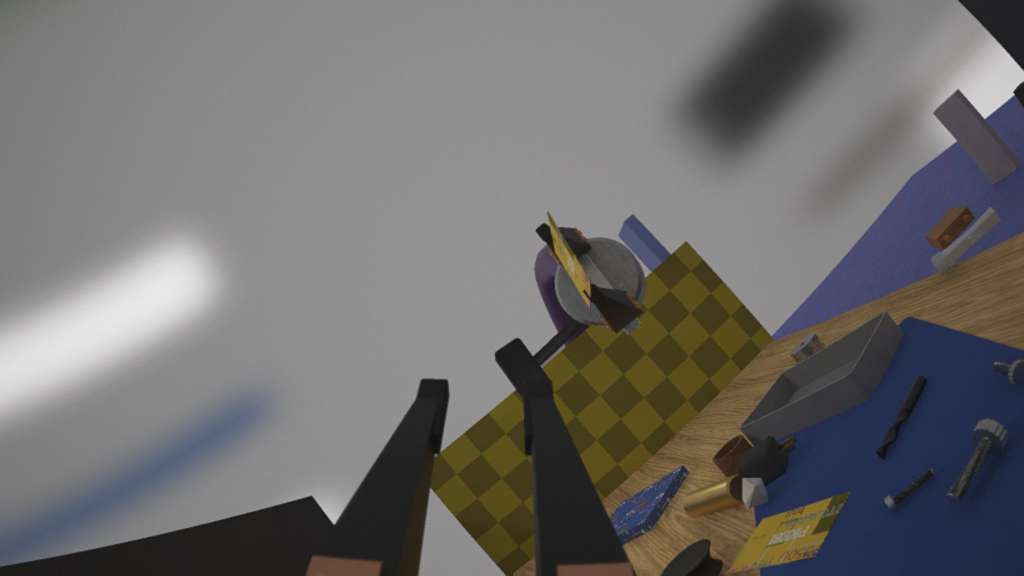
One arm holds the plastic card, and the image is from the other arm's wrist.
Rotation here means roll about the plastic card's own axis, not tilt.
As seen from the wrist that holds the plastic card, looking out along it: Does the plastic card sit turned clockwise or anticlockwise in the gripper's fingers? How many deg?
Anticlockwise, 7 degrees

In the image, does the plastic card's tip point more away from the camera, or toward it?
Toward

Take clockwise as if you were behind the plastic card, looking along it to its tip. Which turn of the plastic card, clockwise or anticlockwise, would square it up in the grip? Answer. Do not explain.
Clockwise

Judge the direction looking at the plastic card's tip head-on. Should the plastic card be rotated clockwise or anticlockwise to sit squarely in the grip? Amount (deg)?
Anticlockwise, 7 degrees

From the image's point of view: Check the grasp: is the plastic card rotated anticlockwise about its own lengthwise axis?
No
